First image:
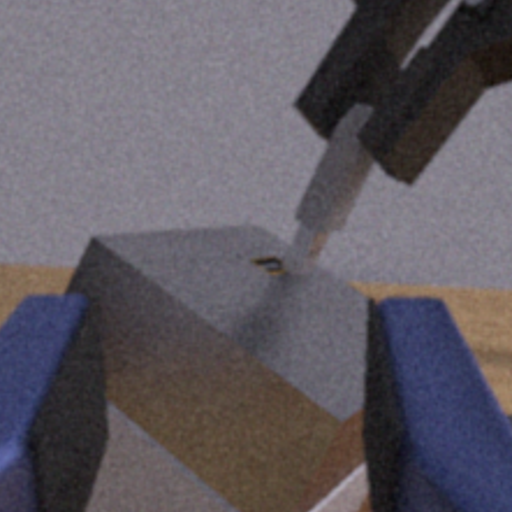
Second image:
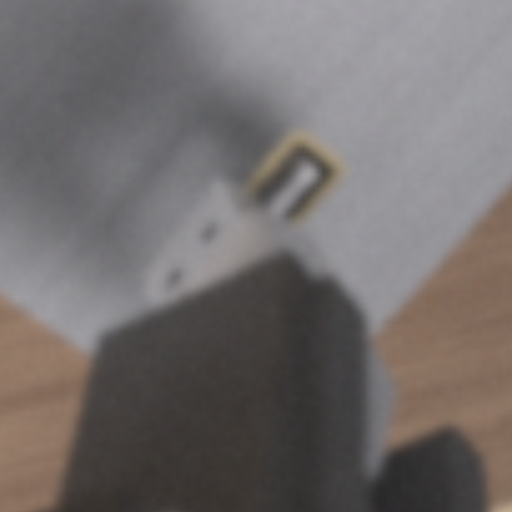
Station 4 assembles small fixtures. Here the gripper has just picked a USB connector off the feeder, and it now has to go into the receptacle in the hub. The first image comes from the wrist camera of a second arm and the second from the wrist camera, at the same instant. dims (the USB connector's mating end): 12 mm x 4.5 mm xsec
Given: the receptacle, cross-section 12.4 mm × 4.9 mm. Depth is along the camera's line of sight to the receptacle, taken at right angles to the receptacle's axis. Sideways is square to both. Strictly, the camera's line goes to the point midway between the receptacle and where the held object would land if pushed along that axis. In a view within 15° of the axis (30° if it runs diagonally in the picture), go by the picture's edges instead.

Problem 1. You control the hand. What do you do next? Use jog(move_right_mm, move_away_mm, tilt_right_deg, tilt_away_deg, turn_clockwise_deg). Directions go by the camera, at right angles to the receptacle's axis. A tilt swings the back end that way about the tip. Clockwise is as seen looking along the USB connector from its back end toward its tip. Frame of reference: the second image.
jog(7.1, 0.1, -1, -2, 5)
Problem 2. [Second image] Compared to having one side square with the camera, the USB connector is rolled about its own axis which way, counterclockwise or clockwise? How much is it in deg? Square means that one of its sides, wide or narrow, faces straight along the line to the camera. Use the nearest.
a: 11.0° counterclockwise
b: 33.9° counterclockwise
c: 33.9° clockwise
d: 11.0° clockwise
b
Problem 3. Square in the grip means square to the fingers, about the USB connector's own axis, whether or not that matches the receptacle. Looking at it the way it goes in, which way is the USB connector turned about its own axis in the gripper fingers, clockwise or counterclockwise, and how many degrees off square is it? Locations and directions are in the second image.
18.7° counterclockwise
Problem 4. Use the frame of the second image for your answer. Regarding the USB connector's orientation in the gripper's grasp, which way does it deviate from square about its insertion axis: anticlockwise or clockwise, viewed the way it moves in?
Anticlockwise
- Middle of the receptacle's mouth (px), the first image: [272, 265]
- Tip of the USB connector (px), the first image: [296, 269]
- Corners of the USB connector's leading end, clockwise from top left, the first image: [278, 267], [296, 261], [312, 271], [295, 277]
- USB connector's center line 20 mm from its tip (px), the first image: [333, 192]
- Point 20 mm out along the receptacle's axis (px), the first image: [312, 187]
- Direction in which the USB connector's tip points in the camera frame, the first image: [-0.43, 0.90, 0.09]
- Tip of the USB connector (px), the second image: [200, 238]
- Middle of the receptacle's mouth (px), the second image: [272, 205]
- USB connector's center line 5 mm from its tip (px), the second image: [211, 264]
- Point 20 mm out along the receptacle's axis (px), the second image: [323, 308]
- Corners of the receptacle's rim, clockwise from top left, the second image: [298, 139], [338, 169], [247, 270], [207, 241]
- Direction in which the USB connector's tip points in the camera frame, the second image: [-0.21, -0.25, 0.95]
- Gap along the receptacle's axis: 0.3 mm
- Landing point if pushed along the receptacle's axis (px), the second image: [199, 236]
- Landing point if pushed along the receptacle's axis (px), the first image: [295, 270]
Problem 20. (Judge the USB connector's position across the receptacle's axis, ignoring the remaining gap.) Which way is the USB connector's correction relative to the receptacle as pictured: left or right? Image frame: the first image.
Left
